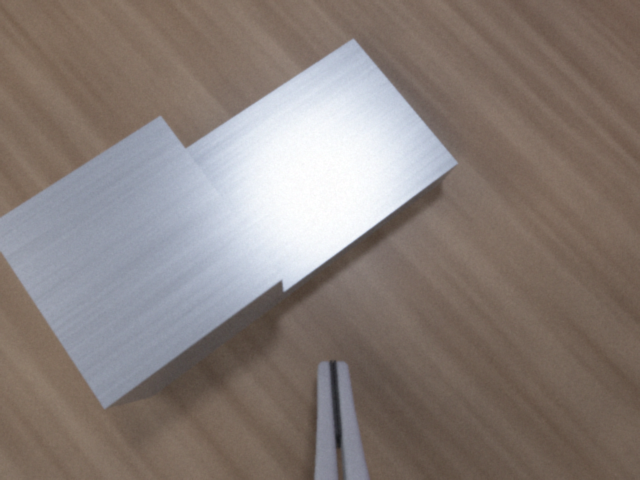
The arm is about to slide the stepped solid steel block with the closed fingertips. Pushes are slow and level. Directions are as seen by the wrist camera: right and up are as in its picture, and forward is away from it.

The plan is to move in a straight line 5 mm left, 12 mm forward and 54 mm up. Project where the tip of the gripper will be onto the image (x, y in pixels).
(312, 155)

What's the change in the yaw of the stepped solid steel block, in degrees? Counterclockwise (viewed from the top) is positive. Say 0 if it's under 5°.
30
